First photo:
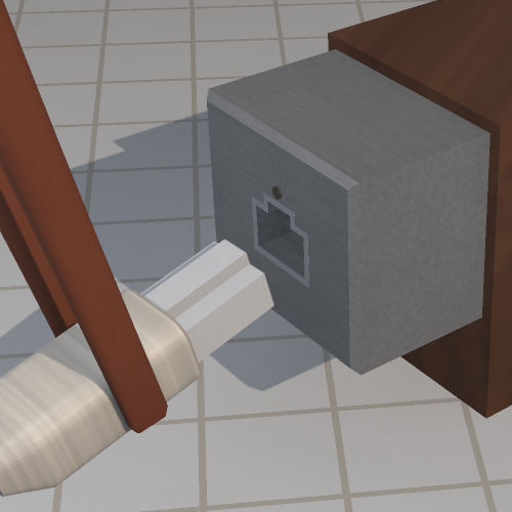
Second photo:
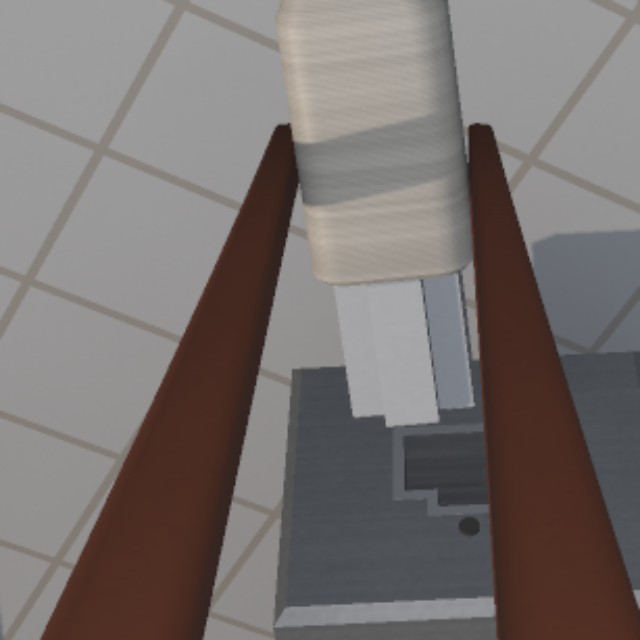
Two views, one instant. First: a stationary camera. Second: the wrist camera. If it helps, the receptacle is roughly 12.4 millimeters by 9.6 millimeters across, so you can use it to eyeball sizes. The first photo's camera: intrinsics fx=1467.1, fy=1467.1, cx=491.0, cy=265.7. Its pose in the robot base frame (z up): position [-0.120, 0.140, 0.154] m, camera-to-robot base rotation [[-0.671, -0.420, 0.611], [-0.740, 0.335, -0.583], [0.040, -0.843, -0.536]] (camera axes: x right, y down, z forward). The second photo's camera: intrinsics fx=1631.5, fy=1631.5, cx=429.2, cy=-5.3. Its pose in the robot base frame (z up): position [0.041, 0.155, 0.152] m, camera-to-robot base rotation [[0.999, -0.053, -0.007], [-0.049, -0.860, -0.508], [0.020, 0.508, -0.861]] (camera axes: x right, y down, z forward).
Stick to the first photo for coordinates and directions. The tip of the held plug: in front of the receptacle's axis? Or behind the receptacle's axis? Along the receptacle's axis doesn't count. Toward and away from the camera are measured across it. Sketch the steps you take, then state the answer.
The first photo: tip at [245, 272], receptacle at [280, 241]
The second photo: tip at [414, 395], receptacle at [465, 459]
Let g be the gap along the axis, d the offset away from the first photo's camera, and s the offset downward in the first photo
s ≈ 2.3 mm
In the first photo it looks 6.5 mm out along the axis: 0.88 g + 0.48 d = 6.5
In the second photo it looks -4.6 mm across the axis (right is positive): 0.8 d - 0.6 s = -4.6
Solving: g = 9.6 mm, d = -4.0 mm
So: In front
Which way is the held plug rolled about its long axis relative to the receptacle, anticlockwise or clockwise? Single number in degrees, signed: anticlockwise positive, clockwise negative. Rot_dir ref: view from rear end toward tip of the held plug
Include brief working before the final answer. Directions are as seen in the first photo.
Across its tip, its midline runs from [238, 250] to [252, 293]
Matched to the receptacle, that would run from [237, 250] to [252, 294]
So it's rolled about 1° clockwise
So: -1
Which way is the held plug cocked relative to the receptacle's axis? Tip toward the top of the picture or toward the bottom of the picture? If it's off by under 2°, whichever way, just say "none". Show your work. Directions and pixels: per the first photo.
Tip at [245, 272]
30 mm back along its center line: [79, 394]
If it were straight, that would be at [59, 347]
The difference has a component of 51.2 px toward the bottom of the picture
At about 7.32 px/mm, that's 51.2 / 7.32 = 7.0 mm
Its rear end leans asin(7.0 / 30) = 13° that way, so its tip points toward the top of the picture
So: Up
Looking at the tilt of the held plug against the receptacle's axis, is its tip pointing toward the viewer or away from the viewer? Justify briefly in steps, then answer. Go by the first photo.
If it were straight, the held plug would be seen about 63° from end-on
It's seen about 69° from end-on
Its rear end leans 69 - 63 = 6° away from the viewer, so its tip points toward the viewer
So: Toward
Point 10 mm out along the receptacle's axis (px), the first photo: [225, 263]
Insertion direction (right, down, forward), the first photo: [0.74, -0.33, 0.58]
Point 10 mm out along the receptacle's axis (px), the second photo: [461, 386]
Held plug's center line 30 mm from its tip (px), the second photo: [376, 107]
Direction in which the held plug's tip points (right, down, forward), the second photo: [0.12, 0.95, 0.28]
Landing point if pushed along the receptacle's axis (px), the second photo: [420, 465]
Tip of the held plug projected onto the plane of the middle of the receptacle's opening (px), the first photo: [298, 251]
